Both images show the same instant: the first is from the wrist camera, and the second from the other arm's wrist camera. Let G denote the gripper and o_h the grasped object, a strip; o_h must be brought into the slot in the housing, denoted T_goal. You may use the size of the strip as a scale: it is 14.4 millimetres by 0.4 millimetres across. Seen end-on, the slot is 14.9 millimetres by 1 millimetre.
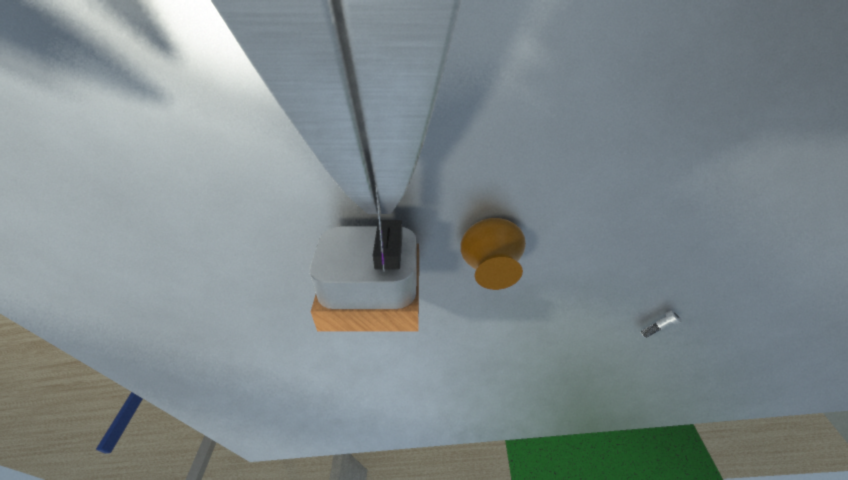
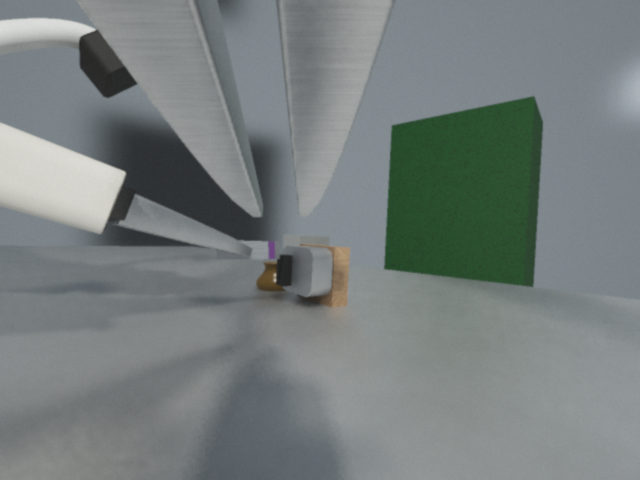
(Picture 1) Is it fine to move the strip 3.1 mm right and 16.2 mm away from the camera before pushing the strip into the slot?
No. Roll the strip 8° clockwise, as seen from its back end. Then make that move, and guide it straight in.

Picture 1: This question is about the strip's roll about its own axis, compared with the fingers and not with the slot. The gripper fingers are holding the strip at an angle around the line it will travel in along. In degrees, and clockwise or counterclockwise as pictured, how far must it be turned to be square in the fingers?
8 degrees, clockwise

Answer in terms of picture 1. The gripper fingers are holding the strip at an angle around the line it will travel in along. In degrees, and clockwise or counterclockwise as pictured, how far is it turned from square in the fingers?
8 degrees, counterclockwise
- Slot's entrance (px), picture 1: (388, 237)
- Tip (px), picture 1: (383, 259)
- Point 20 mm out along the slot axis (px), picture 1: (384, 202)
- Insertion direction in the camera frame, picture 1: [0.00, 0.75, 0.66]
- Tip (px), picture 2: (279, 250)
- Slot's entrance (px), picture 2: (279, 270)
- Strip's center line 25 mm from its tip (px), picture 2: (250, 250)
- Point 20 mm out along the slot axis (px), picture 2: (257, 270)
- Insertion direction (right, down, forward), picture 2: [0.80, 0.03, 0.60]
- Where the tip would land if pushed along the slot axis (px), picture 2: (281, 250)
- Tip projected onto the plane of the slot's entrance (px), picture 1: (383, 262)
